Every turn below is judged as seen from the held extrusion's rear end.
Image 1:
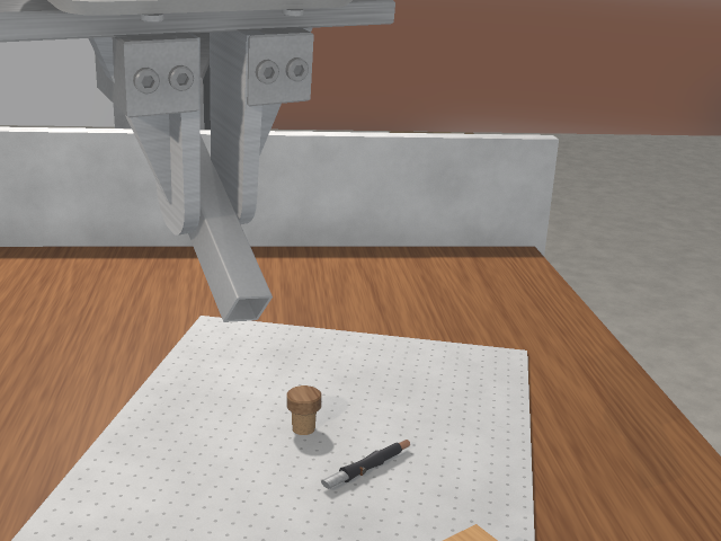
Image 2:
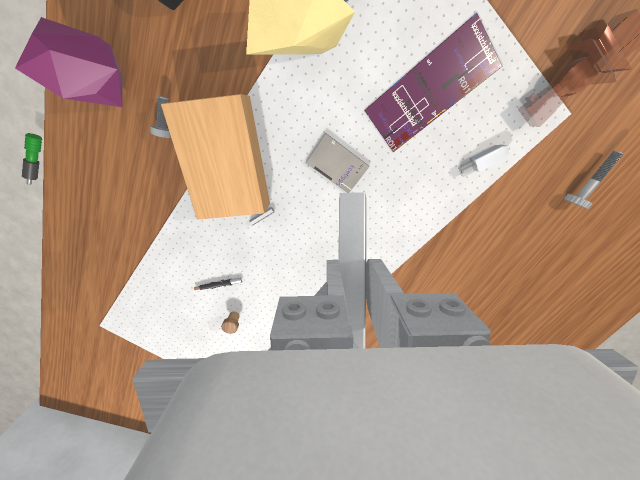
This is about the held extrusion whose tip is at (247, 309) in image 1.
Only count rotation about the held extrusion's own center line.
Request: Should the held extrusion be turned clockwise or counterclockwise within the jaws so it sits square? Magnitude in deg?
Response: Clockwise, 12.1°
